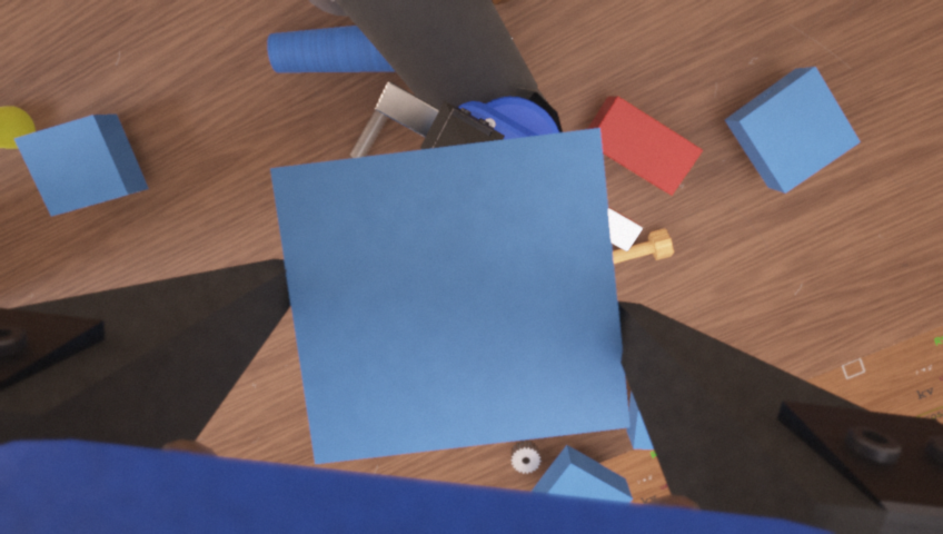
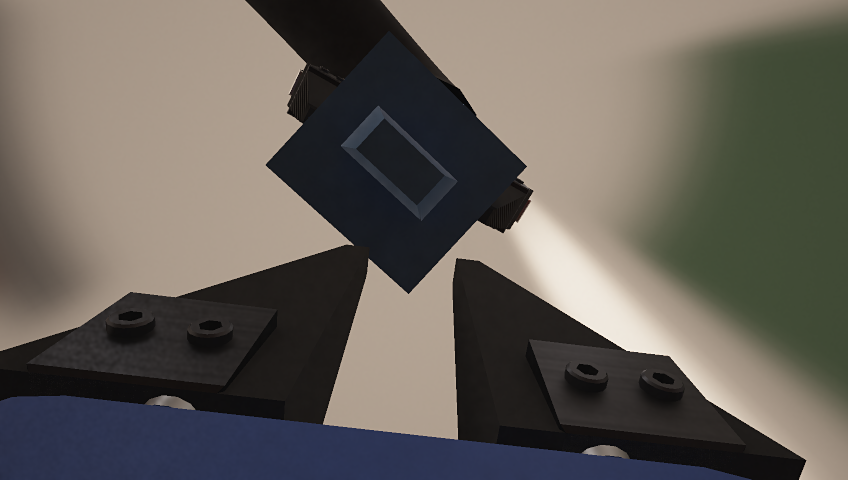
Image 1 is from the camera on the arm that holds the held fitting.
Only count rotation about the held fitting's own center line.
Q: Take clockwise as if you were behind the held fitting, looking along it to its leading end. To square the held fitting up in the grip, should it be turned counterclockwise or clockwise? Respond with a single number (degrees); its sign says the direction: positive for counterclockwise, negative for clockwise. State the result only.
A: -14
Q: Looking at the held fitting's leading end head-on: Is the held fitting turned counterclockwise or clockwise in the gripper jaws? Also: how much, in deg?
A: clockwise, 14 deg
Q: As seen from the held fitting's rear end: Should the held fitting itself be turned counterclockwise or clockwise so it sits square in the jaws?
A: clockwise
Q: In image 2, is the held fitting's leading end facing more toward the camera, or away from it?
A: toward
